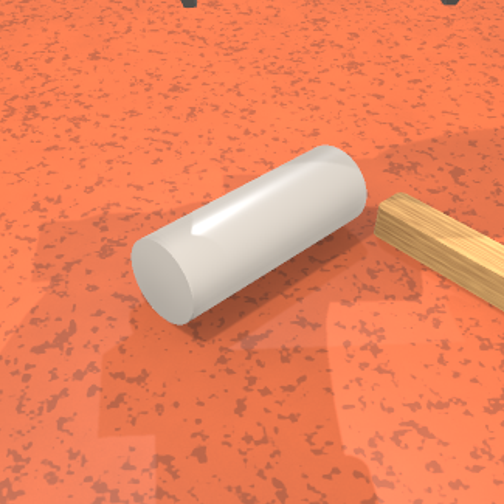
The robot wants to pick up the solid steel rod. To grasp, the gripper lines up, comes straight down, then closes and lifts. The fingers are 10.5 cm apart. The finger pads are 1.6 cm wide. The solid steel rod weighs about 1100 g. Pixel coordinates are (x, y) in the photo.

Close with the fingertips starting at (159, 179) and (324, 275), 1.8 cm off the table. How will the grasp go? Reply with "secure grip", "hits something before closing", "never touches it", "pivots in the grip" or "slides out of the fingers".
secure grip
